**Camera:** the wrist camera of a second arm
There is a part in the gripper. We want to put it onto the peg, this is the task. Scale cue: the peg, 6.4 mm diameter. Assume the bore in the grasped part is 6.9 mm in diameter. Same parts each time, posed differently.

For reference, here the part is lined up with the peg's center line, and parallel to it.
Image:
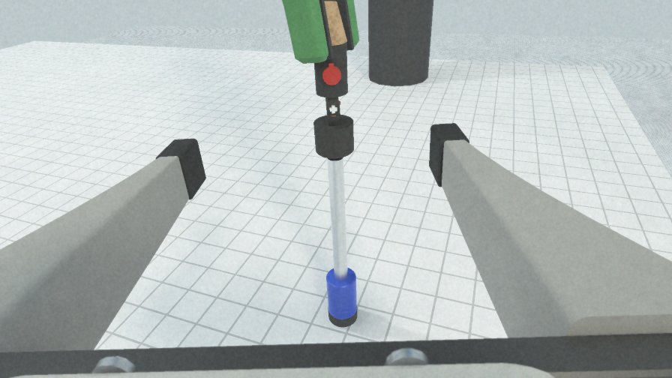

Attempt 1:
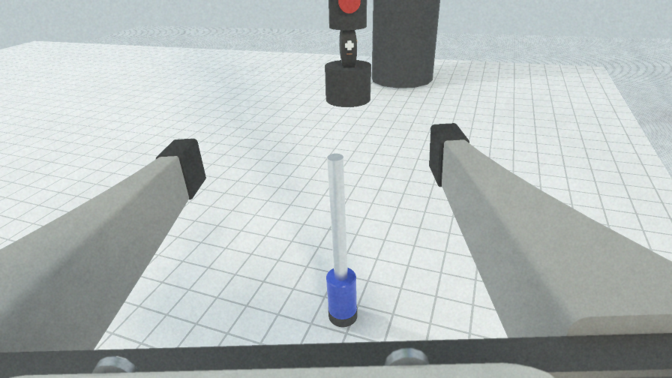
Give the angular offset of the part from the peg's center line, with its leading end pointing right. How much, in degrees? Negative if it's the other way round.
-1
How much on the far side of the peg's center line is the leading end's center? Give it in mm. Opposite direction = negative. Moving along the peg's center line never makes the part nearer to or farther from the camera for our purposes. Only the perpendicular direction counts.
-11
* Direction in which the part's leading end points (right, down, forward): [0.03, 0.87, 0.50]

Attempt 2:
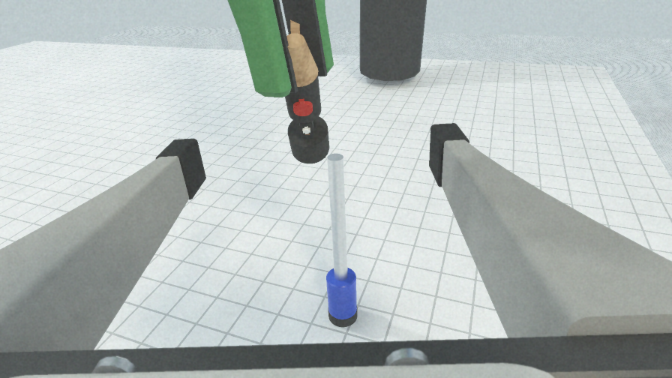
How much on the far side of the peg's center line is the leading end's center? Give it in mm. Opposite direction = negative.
2
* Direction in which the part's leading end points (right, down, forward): [0.04, 0.48, 0.87]

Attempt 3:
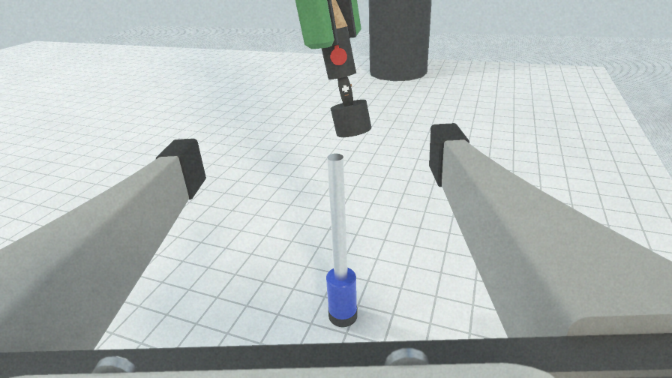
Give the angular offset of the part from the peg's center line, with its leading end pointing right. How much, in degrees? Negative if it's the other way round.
10
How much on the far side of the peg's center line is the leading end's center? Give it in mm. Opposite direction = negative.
14
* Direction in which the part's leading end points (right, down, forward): [0.22, 0.91, 0.34]

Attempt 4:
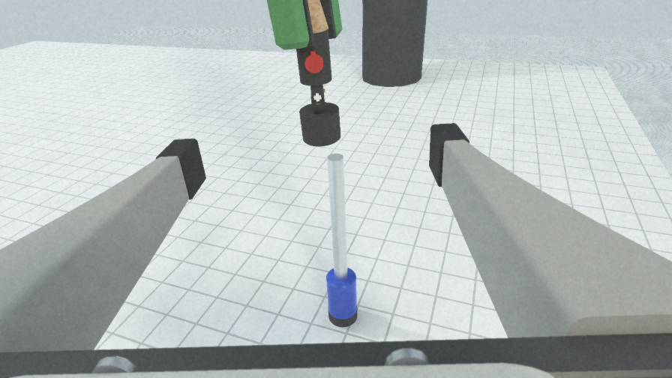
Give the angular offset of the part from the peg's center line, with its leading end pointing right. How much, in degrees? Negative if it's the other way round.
2
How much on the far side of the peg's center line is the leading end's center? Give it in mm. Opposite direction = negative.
3
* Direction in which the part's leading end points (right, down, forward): [0.08, 0.83, 0.56]

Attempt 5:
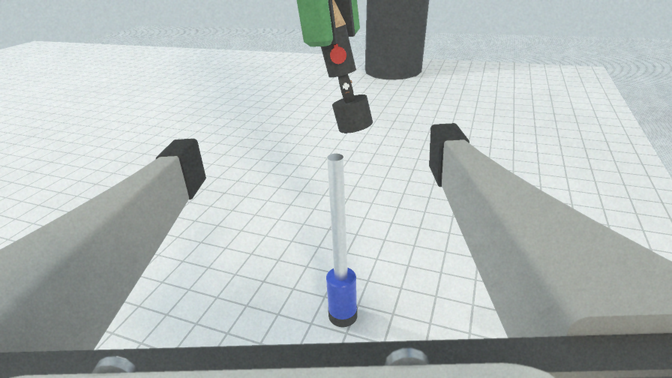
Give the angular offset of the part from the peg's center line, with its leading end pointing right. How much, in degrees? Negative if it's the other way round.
12
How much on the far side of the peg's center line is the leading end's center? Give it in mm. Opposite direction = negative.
19
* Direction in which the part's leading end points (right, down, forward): [0.26, 0.88, 0.40]

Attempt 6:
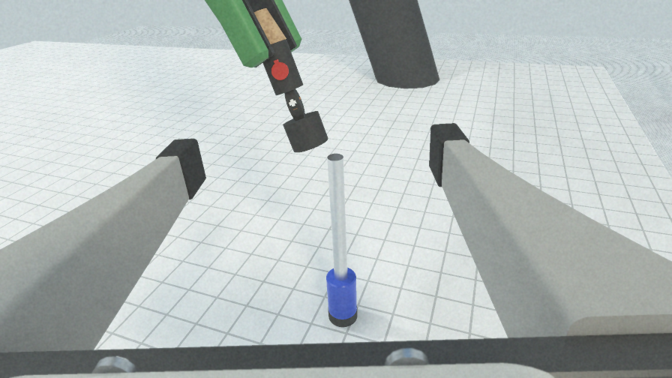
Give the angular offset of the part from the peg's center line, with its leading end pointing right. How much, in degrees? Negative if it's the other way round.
17
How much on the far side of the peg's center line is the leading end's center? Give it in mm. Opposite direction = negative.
6
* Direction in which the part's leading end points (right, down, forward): [0.34, 0.89, 0.31]
